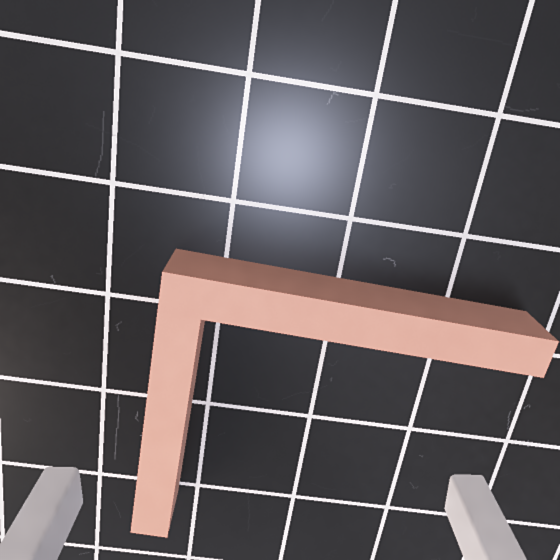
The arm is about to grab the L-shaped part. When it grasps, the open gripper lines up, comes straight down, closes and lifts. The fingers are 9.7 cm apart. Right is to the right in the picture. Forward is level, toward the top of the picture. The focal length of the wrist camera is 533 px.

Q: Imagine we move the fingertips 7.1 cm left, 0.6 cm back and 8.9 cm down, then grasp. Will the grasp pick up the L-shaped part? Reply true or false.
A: true

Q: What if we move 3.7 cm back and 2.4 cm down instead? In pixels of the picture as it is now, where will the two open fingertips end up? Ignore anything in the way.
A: [120, 523] and [413, 528]

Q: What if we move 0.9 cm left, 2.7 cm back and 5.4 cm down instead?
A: [114, 439] and [371, 444]
